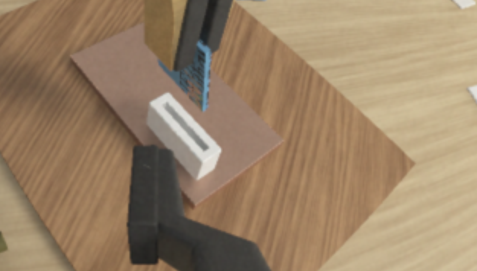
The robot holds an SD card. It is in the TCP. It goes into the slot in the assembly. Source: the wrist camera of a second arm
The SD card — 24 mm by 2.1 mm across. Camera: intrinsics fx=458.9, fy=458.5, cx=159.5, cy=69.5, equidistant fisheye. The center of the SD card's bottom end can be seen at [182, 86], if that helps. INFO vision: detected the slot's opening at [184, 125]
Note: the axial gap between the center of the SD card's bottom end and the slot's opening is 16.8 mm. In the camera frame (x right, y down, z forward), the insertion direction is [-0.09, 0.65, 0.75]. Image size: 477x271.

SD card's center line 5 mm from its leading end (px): [182, 78]
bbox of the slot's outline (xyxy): [160, 101, 209, 151]
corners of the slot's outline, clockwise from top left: [160, 104], [166, 101], [209, 147], [203, 151]
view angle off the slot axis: 35°
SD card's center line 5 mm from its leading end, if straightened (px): [184, 76]
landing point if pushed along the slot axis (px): [176, 115]
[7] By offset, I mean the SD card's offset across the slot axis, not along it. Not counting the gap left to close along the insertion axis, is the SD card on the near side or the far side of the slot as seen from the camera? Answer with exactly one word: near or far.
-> far
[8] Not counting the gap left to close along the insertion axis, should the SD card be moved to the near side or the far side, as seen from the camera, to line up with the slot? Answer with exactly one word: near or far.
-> near
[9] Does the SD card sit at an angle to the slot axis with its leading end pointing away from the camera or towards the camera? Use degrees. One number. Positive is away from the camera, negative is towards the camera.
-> 8
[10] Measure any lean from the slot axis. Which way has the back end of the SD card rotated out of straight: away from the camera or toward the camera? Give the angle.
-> Toward the camera, 8°
